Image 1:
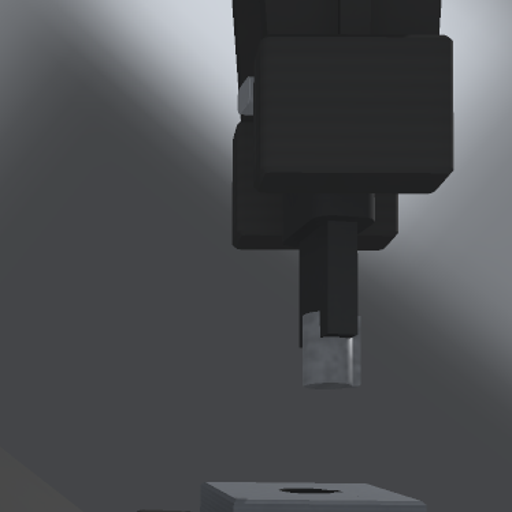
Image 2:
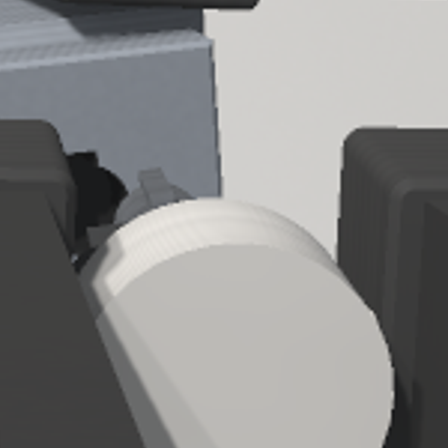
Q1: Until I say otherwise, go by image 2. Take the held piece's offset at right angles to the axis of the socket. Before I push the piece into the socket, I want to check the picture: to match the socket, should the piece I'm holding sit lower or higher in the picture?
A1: lower
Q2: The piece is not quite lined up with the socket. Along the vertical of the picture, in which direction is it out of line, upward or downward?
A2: Upward
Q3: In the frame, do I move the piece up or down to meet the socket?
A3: down
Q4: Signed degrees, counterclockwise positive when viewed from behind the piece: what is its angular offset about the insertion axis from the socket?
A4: +4
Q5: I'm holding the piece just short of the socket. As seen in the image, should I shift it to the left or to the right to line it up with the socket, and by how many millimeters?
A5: To the left, 1.8 mm
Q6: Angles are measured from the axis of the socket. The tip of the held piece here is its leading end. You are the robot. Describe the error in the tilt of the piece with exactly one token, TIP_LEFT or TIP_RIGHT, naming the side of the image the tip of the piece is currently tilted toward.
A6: TIP_RIGHT
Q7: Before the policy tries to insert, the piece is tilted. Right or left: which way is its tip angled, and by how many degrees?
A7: Right, 9 degrees
